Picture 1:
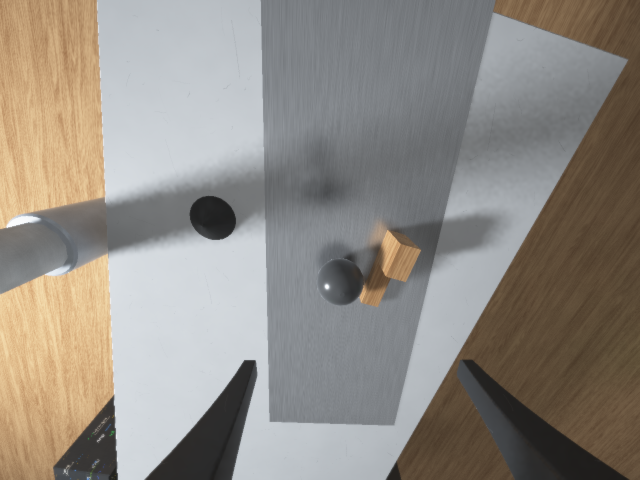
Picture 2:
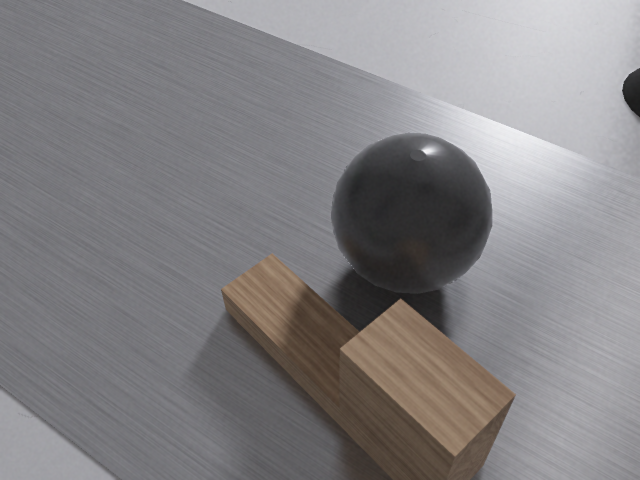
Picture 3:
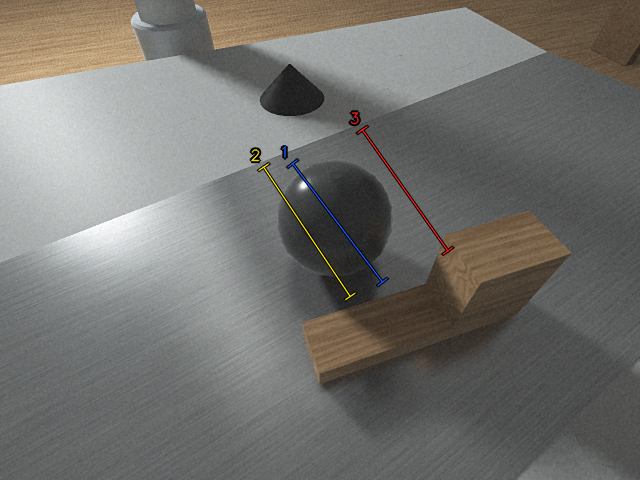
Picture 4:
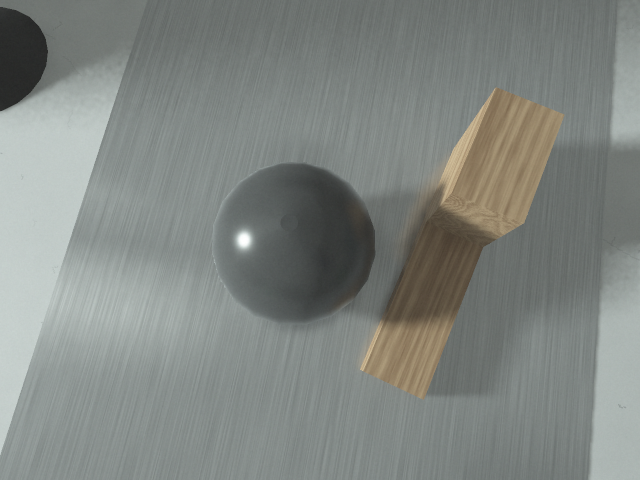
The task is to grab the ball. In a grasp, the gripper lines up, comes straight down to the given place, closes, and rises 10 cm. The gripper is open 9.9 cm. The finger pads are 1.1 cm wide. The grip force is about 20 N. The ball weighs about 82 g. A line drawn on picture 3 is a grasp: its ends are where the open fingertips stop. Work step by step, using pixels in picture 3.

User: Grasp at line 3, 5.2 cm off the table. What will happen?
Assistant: Open fingertips: (362, 129) and (447, 250)
Way in: a finger hits the stepped wooden block at (463, 250).
Answer: A finger hits the stepped wooden block on the way in.
